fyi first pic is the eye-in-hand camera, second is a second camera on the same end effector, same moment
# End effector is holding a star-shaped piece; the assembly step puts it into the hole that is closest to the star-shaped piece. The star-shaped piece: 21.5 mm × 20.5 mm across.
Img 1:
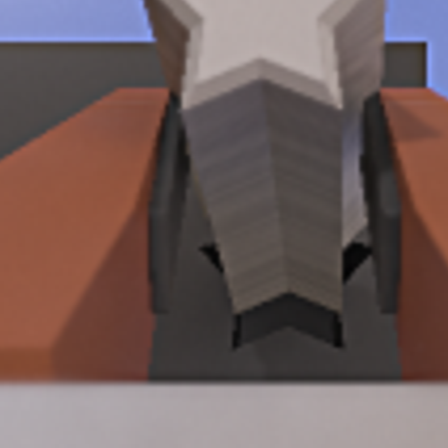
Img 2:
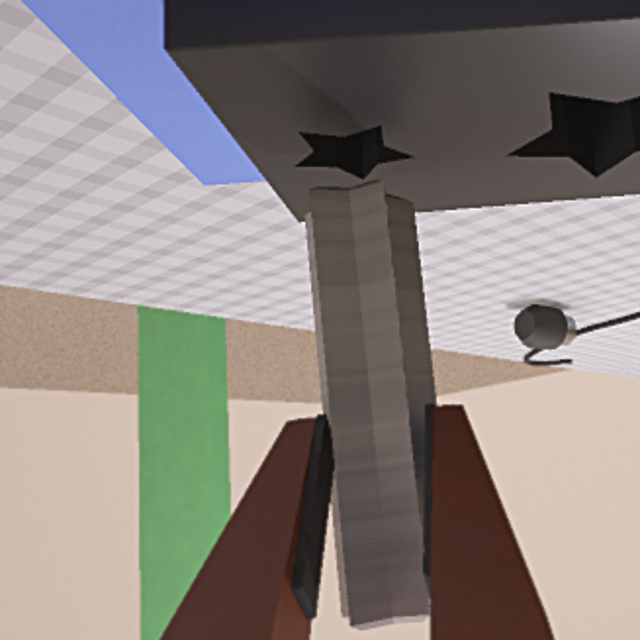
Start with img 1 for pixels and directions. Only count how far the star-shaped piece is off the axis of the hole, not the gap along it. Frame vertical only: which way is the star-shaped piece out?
Toward the top

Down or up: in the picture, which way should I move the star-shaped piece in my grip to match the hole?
down

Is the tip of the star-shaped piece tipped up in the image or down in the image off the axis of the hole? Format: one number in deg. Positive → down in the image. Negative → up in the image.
1

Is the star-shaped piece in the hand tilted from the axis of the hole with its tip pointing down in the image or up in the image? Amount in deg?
down, 1 degree

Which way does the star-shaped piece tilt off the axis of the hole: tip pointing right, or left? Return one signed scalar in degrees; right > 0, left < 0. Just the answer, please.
2

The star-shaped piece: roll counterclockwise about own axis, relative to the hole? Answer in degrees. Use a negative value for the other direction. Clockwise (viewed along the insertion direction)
0
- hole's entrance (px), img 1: [287, 275]
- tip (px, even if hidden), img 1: [288, 246]
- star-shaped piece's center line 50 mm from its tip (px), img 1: [273, 117]
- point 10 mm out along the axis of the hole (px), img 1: [288, 257]
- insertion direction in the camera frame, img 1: [0.00, 0.30, 0.95]
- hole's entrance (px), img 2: [351, 153]
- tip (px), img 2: [355, 197]
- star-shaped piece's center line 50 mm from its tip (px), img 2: [382, 456]
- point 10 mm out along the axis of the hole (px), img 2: [354, 202]
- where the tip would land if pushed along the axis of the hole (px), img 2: [352, 157]
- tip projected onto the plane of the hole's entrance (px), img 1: [288, 261]
